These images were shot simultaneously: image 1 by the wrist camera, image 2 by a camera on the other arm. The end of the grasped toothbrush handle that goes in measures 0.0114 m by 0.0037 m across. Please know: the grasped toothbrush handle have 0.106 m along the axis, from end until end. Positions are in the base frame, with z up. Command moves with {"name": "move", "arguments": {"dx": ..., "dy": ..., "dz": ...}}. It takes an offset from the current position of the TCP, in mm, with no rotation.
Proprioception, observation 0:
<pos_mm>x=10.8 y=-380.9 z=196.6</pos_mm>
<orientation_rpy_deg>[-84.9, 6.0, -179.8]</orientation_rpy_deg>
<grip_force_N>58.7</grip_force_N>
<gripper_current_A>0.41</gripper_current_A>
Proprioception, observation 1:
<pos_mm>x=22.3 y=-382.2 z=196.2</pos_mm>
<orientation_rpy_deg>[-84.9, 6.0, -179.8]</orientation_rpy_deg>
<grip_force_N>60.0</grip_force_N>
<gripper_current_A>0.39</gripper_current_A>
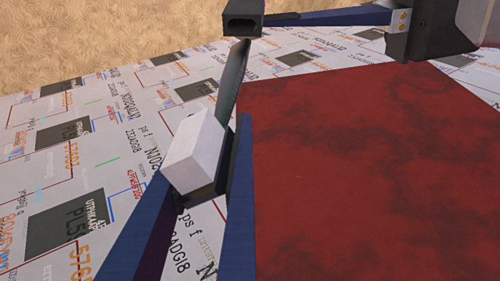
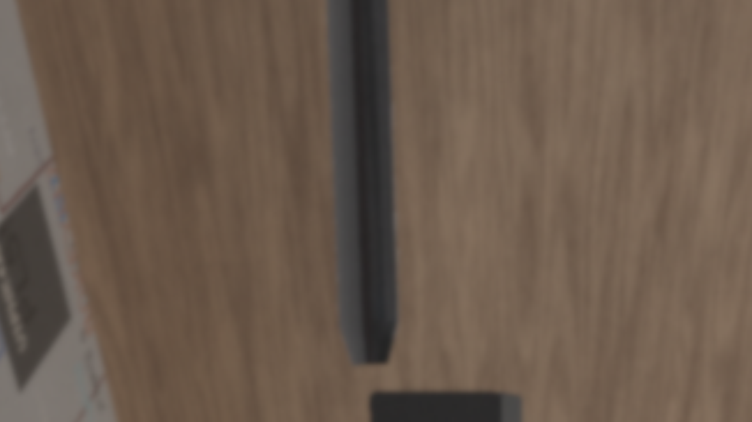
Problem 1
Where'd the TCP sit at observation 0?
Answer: x=10.8 y=-380.9 z=196.6
